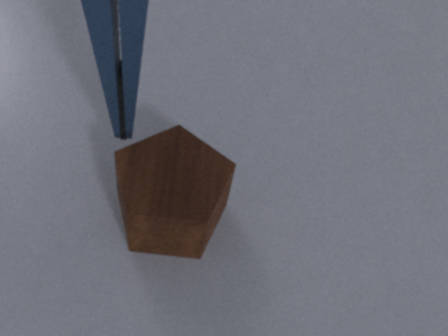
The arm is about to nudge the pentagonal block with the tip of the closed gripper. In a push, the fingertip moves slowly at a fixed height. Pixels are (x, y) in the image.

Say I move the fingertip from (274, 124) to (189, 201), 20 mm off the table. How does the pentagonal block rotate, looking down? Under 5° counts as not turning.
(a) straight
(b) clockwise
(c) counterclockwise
b
